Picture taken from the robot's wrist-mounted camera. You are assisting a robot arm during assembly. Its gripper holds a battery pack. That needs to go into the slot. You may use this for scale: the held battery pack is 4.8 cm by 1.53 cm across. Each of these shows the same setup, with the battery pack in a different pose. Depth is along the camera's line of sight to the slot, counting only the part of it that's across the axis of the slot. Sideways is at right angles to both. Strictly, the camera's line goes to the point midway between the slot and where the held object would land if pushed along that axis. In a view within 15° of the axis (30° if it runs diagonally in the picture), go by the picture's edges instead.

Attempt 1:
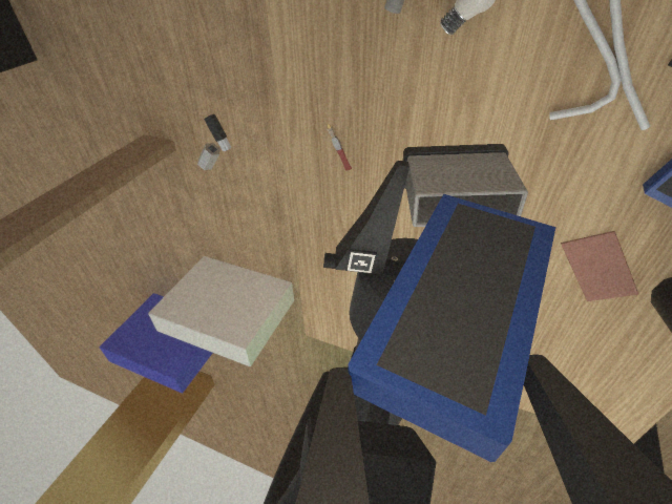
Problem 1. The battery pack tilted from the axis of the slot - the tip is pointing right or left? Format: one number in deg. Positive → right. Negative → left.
24

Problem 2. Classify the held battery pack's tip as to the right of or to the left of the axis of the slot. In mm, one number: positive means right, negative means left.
8.3

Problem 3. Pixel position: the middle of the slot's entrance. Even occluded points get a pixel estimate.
(468, 210)

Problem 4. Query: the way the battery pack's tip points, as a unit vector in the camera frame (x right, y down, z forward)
[0.46, -0.62, 0.63]

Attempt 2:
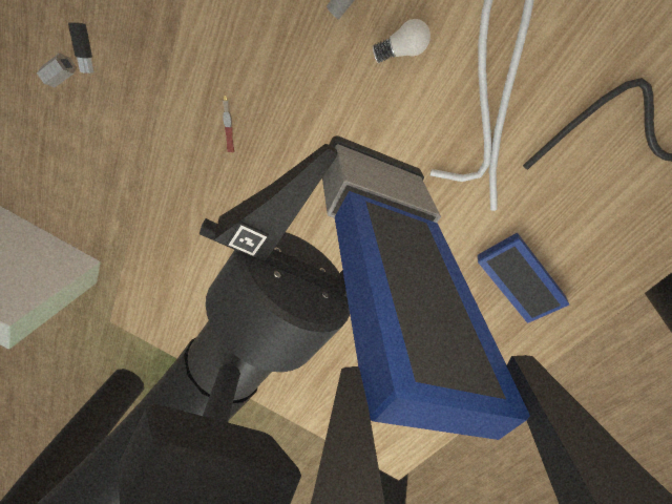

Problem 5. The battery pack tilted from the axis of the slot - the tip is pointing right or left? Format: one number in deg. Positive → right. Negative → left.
0

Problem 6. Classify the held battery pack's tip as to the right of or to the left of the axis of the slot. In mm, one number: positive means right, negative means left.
0.1

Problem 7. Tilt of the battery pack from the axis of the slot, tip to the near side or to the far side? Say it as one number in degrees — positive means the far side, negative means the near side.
0

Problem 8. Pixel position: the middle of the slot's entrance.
(385, 215)

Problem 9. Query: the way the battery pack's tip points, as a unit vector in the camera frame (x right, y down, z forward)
[-0.10, -0.65, 0.76]

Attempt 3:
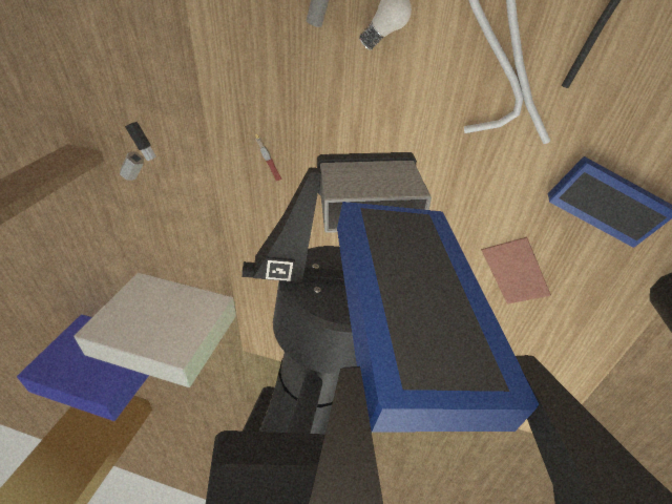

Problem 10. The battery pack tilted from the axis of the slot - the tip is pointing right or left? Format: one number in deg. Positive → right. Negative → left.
0

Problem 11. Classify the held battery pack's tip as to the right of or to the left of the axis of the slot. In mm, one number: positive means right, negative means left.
5.1

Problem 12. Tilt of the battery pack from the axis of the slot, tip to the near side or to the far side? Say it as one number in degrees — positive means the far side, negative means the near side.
0

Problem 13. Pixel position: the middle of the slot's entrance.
(377, 215)

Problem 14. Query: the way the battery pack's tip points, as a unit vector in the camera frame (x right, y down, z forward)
[-0.09, -0.65, 0.76]

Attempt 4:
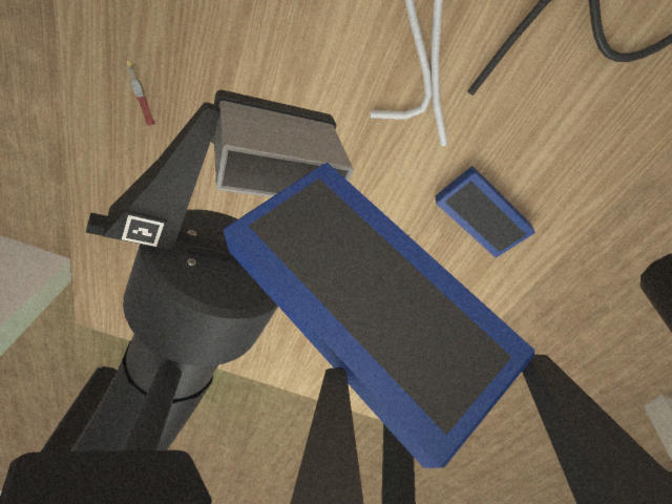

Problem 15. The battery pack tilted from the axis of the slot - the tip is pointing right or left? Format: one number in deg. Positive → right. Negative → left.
-29

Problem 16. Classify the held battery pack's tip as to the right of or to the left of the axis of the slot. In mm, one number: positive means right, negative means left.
-6.0

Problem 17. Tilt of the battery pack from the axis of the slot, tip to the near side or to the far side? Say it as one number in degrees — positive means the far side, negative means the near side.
-20

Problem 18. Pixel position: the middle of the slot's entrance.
(287, 179)

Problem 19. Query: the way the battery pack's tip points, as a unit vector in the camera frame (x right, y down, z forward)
[-0.68, -0.67, 0.29]

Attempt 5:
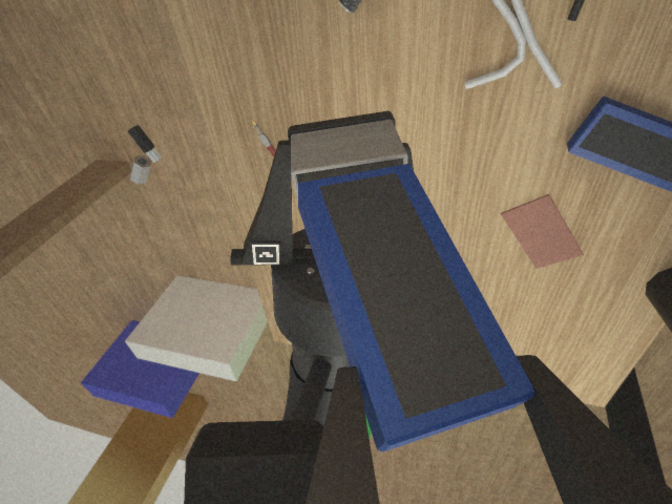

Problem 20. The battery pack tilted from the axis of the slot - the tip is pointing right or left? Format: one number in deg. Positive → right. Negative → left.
-9

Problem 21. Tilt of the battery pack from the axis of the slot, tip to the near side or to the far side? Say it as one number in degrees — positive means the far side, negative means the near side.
-18

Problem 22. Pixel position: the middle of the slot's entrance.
(351, 182)

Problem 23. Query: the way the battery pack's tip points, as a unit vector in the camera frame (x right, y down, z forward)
[-0.29, -0.81, 0.51]

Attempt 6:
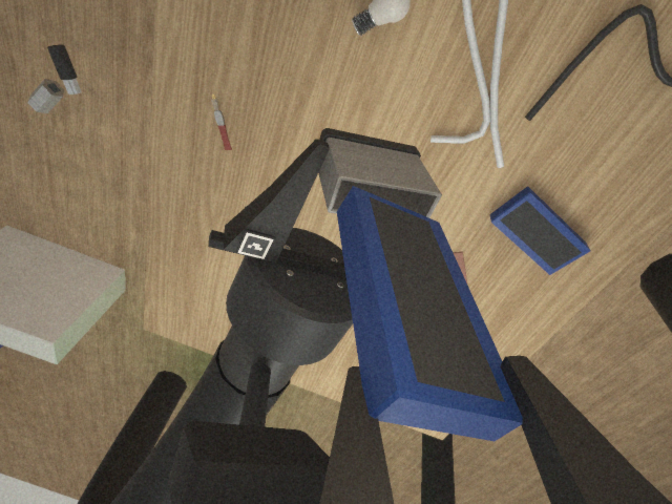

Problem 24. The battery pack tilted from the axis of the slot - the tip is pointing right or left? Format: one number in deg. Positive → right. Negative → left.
4

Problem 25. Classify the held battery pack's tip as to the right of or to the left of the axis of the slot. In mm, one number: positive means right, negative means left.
-1.0

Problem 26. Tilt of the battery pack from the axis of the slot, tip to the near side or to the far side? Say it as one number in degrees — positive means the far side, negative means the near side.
3

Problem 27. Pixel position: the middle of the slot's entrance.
(385, 203)

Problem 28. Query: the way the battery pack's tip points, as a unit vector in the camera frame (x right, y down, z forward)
[-0.09, -0.66, 0.74]
